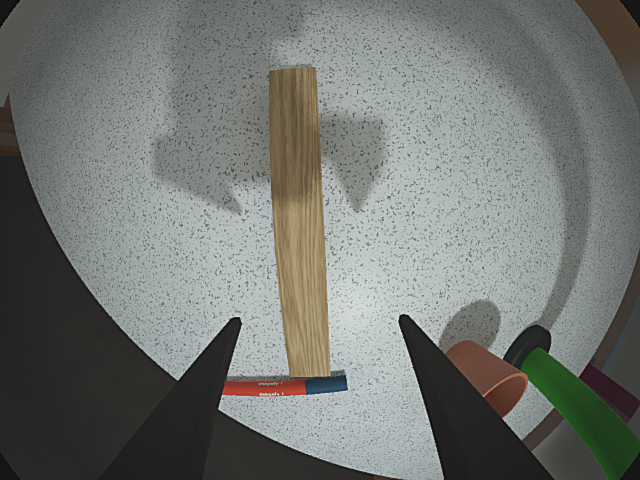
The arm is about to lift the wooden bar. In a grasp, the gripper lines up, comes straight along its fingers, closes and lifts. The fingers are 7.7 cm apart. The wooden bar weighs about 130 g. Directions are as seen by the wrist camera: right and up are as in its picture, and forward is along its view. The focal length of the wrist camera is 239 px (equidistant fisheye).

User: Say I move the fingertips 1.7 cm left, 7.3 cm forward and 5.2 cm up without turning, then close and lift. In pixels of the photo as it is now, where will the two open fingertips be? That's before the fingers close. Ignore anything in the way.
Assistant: (249, 224) and (348, 222)

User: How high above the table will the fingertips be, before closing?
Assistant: 0.6 cm

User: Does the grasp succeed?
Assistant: Yes

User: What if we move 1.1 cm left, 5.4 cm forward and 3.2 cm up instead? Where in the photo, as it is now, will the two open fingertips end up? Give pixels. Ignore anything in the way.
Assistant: (249, 250) and (360, 249)

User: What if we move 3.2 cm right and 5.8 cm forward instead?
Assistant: (310, 295) and (414, 291)

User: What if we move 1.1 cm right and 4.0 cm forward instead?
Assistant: (277, 301) and (396, 298)

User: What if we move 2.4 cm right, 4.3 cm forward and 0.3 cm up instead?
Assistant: (297, 296) and (411, 292)

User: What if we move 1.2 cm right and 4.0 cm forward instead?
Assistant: (278, 301) and (397, 298)

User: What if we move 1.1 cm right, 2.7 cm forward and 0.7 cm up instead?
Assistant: (273, 296) and (402, 292)

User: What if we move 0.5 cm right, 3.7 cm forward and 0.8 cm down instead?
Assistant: (267, 314) and (387, 311)

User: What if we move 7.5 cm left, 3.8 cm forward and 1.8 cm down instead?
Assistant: (167, 317) and (264, 326)
